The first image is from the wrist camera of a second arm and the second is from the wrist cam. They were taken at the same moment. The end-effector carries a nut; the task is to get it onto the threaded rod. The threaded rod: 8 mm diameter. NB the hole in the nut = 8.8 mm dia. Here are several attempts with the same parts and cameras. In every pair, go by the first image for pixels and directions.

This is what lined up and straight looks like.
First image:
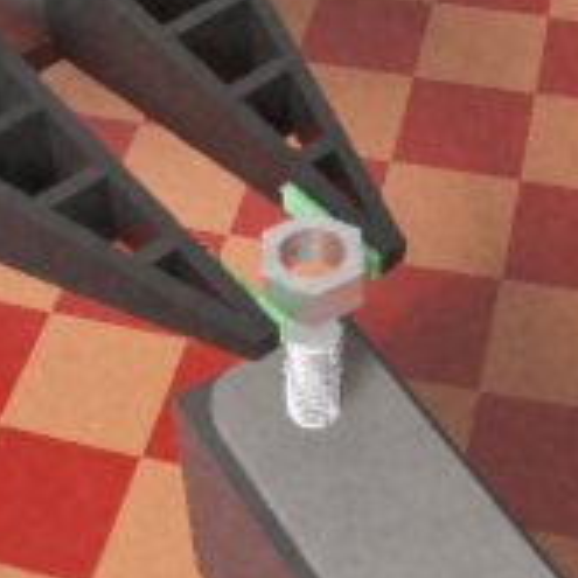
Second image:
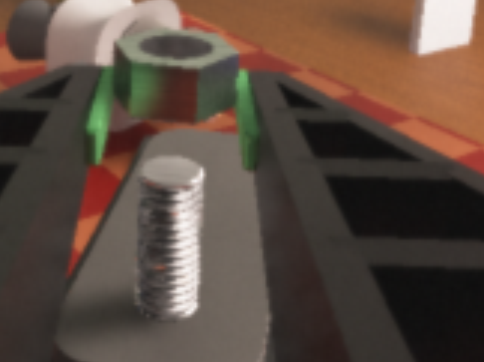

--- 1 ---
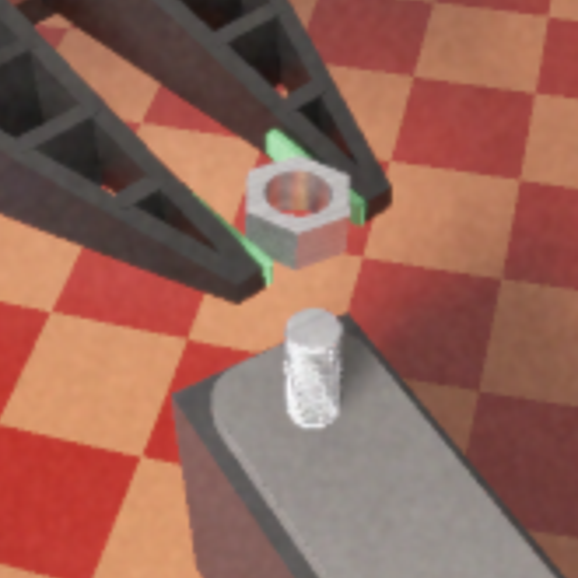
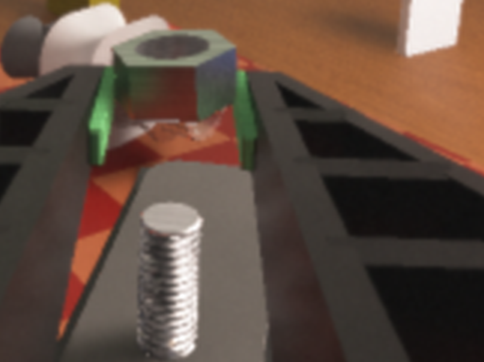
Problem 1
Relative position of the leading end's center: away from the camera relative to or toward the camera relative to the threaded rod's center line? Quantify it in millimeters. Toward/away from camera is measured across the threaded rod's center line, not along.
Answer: away, 2.4 mm
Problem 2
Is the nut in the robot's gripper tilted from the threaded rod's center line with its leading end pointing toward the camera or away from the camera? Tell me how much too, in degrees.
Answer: toward, 4°
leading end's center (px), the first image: (295, 232)
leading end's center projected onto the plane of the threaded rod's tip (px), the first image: (297, 315)
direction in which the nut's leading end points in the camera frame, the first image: [-0.01, 0.82, 0.57]

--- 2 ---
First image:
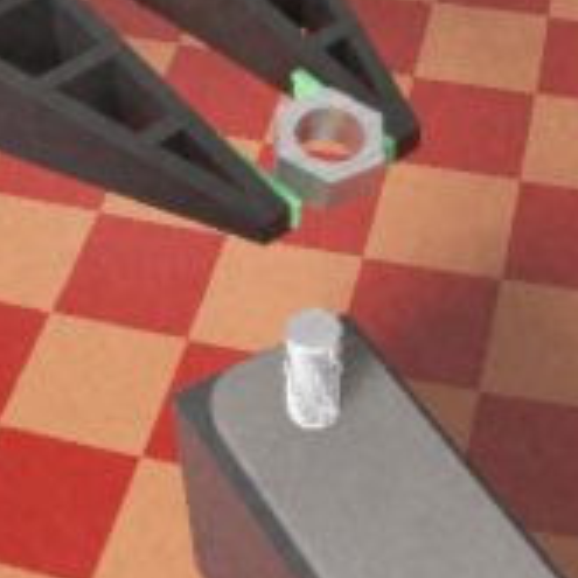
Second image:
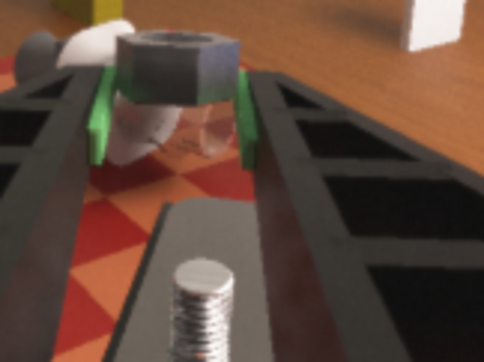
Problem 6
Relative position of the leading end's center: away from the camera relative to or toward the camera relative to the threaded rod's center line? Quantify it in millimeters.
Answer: away, 5.1 mm
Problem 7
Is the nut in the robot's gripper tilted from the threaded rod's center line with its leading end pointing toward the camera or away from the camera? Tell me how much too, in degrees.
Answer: away, 8°
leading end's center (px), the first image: (323, 167)
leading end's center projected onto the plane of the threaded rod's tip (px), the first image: (324, 300)
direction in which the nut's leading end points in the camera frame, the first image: [-0.05, 0.68, 0.73]

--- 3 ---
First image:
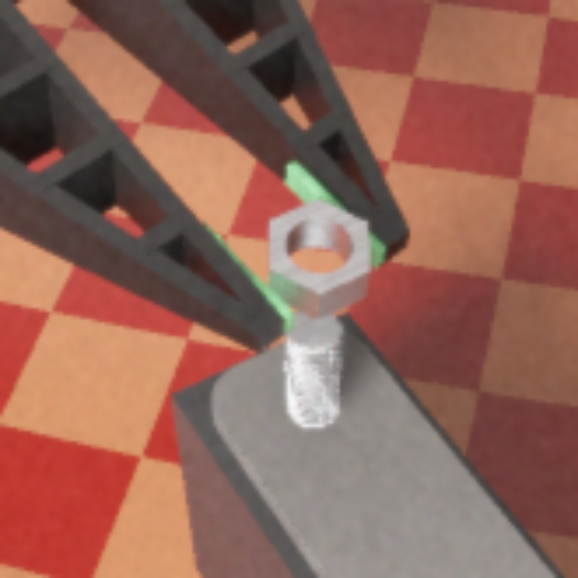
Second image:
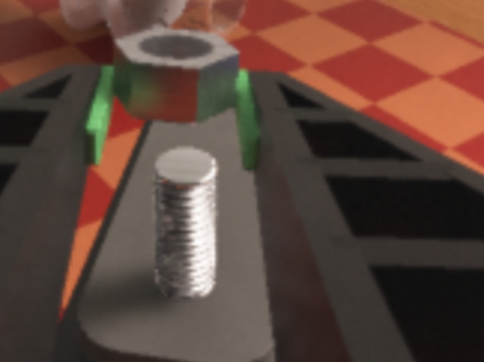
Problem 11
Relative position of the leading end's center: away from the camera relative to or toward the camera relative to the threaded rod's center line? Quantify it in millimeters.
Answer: away, 1.5 mm
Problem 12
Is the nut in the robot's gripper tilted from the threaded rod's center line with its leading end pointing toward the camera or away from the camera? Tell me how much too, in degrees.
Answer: away, 8°
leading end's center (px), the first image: (315, 274)
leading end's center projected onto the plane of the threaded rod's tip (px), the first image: (316, 320)
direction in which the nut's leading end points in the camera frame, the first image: [0.00, 0.69, 0.73]
